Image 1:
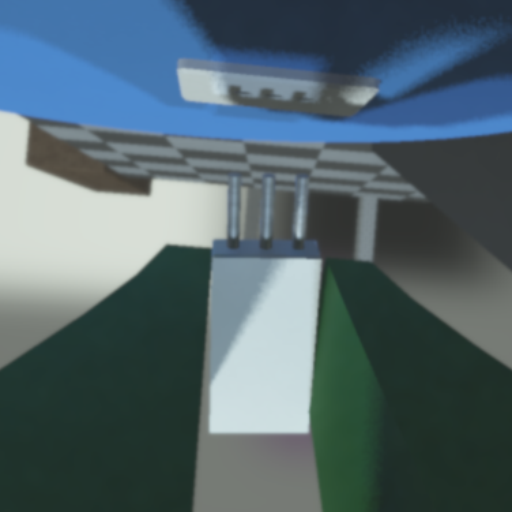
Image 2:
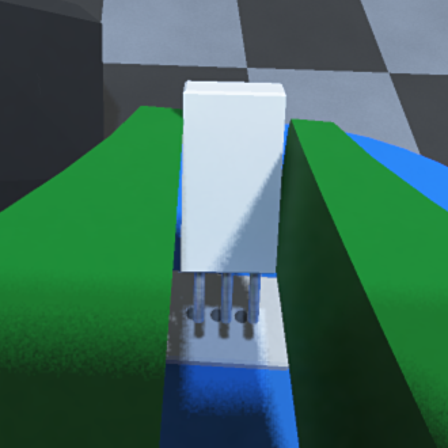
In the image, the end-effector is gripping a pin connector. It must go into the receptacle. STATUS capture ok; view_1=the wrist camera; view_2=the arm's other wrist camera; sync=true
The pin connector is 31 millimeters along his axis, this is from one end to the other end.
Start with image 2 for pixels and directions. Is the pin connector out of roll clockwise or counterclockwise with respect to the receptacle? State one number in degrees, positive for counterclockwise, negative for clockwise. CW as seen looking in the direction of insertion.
0

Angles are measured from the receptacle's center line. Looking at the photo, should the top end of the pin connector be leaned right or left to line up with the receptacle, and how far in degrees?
Right, 8°

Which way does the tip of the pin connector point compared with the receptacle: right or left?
Right

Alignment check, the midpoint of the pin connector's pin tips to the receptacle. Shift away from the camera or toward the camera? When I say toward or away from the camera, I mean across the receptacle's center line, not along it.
away

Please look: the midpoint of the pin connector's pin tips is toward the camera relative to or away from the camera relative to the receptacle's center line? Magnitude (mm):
toward, 6 mm

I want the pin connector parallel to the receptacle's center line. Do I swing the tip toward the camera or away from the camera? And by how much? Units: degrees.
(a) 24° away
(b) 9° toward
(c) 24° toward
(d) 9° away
a
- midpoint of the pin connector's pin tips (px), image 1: (268, 175)
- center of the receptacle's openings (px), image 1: (273, 96)
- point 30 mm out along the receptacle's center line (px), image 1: (251, 365)
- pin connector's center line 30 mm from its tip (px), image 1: (258, 415)
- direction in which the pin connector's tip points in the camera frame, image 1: [0.04, -0.92, -0.40]
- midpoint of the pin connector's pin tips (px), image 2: (225, 320)
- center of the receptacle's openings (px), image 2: (217, 314)
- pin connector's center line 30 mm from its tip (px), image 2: (234, 95)
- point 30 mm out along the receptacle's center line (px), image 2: (243, 175)
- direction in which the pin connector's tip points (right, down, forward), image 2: [-0.03, 0.96, 0.29]
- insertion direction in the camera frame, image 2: [-0.11, 0.74, 0.66]
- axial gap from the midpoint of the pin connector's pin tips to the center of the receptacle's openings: 10 mm
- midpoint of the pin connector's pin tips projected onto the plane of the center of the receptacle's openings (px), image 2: (218, 357)
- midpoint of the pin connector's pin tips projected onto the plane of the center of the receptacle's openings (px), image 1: (276, 83)
